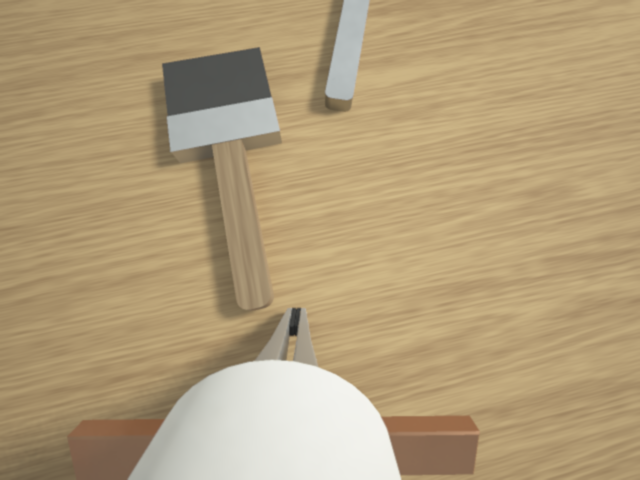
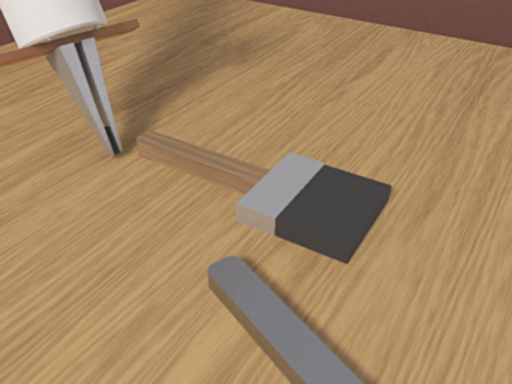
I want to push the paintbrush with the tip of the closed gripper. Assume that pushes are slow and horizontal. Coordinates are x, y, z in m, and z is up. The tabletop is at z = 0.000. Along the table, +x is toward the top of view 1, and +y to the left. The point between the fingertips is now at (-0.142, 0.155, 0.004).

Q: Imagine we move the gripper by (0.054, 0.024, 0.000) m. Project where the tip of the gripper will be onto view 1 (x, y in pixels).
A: (259, 217)

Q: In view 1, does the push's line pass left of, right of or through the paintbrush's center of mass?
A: Through it

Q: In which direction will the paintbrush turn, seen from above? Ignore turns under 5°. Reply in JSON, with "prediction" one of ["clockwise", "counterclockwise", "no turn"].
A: {"prediction": "no turn"}
